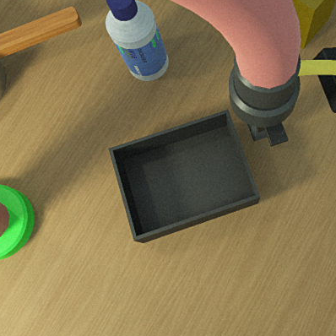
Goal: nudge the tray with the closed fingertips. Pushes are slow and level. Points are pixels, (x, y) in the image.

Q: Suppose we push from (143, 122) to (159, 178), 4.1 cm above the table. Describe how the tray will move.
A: It slides, and turns counterclockwise by about 20° (seen from above).

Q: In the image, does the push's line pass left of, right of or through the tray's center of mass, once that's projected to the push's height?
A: Left of it

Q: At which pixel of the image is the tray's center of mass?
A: (186, 177)

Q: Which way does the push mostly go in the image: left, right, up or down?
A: down
